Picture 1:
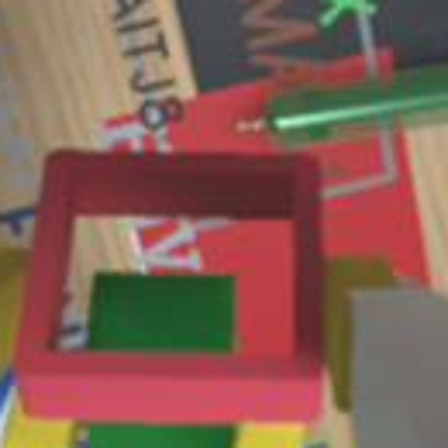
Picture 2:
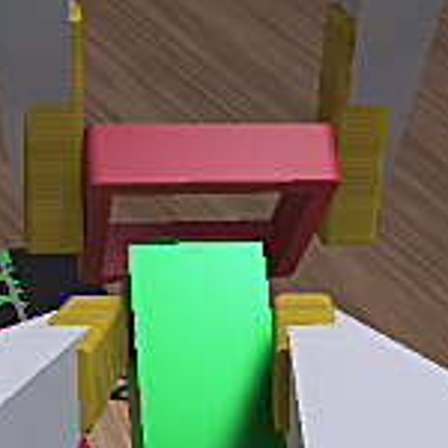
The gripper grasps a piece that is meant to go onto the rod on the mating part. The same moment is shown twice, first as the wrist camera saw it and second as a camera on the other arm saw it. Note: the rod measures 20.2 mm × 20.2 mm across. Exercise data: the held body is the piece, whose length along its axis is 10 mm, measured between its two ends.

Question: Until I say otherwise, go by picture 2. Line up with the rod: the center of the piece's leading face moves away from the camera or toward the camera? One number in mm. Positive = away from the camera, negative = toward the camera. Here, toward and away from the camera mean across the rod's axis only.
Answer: 0
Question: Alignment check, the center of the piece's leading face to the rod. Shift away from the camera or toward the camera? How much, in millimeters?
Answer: 0 mm
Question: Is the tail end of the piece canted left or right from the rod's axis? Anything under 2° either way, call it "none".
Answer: none
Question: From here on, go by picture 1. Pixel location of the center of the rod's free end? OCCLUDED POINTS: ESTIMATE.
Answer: (159, 320)
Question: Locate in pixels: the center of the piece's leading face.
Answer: (179, 303)
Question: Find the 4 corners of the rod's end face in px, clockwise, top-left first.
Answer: (104, 272), (220, 274), (217, 370), (94, 368)
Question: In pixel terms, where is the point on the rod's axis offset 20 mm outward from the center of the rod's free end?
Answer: (152, 223)
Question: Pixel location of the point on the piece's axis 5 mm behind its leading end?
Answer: (177, 280)
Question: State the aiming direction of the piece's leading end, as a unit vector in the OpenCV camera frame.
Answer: [-0.03, 0.63, 0.77]
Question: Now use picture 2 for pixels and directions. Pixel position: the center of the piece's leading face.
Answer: (202, 236)
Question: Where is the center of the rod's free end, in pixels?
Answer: (186, 258)
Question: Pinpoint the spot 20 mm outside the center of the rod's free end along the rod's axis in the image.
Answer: (176, 147)
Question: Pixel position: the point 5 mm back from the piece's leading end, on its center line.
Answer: (199, 208)
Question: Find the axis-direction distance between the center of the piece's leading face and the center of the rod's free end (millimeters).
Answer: 4 mm
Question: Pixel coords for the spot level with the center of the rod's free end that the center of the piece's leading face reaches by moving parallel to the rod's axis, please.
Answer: (204, 257)
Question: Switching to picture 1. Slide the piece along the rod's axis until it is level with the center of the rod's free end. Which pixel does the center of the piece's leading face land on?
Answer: (180, 320)
